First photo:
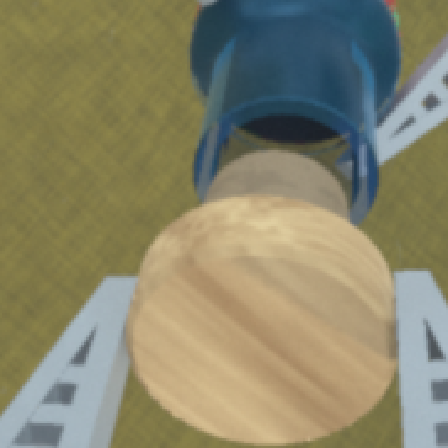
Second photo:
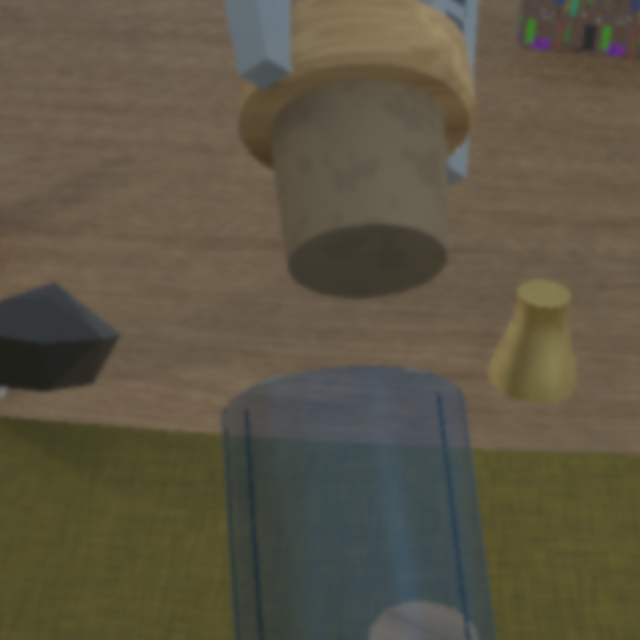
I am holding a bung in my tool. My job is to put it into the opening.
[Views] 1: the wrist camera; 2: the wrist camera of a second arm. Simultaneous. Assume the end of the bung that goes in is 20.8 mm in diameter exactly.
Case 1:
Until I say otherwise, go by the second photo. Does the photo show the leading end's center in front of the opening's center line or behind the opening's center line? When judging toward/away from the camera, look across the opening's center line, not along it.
In front

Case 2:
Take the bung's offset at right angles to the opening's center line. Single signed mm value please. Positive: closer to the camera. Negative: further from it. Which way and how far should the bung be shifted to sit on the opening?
-3.3

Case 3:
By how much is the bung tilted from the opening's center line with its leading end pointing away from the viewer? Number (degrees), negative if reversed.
-0.5

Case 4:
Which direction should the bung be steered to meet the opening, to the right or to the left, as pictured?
It should be steered to the left.

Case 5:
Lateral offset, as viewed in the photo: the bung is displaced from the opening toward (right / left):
Right
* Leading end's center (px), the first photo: [276, 210]
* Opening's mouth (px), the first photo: [285, 179]
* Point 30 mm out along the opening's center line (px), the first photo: [275, 309]
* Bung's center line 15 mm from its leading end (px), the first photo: [268, 280]
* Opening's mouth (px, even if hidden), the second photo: [343, 410]
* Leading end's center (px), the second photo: [367, 263]
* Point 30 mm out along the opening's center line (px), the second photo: [325, 177]
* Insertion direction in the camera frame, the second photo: [0.12, 0.88, -0.46]
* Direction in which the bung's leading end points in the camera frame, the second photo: [0.11, 0.88, -0.47]
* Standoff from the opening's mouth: 16.2 mm
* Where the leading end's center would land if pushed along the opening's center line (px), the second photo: [380, 396]
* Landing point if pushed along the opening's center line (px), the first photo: [281, 148]

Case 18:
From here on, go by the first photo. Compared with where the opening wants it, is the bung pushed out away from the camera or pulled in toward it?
Pulled in

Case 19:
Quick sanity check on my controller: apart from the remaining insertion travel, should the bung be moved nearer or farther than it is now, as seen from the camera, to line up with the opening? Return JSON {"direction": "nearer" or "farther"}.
{"direction": "farther"}
